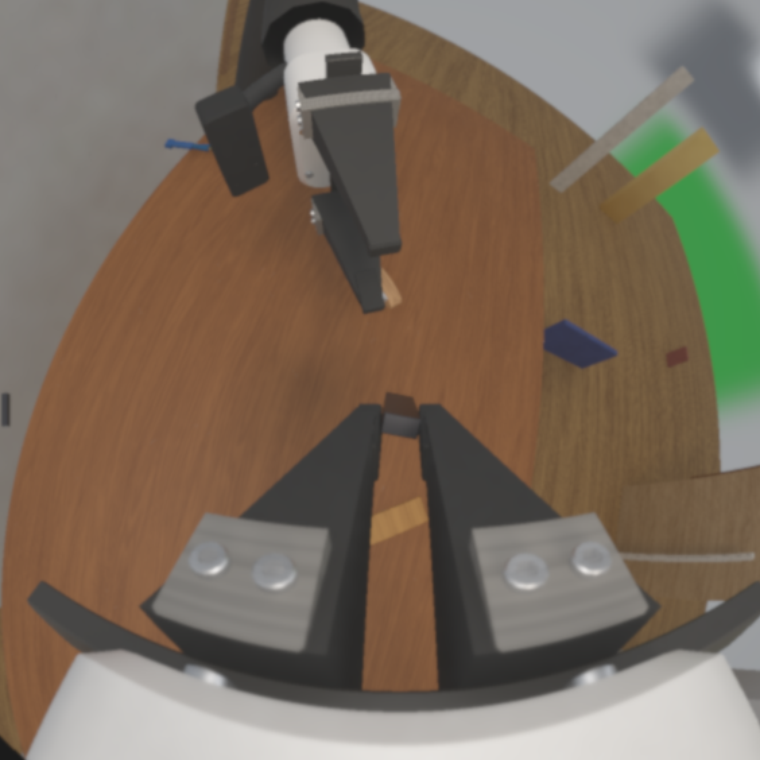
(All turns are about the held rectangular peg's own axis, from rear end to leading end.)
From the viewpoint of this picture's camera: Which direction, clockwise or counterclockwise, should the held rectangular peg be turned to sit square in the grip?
Counterclockwise
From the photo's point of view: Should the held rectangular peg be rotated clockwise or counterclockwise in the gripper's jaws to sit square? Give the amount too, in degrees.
Counterclockwise, 12°
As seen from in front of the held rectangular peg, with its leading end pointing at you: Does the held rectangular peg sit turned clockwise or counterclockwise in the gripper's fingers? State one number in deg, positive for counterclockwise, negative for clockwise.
12
